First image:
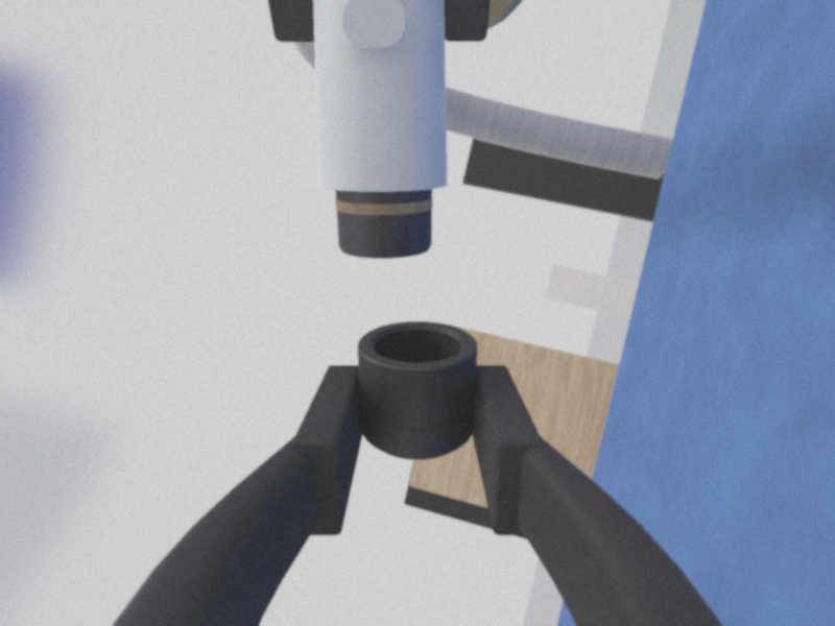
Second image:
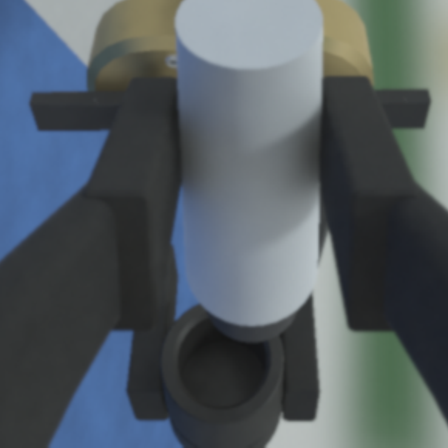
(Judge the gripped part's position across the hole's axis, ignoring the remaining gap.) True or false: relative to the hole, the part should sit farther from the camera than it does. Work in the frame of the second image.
False

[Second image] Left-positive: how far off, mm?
-7 mm

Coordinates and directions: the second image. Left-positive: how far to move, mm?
7 mm
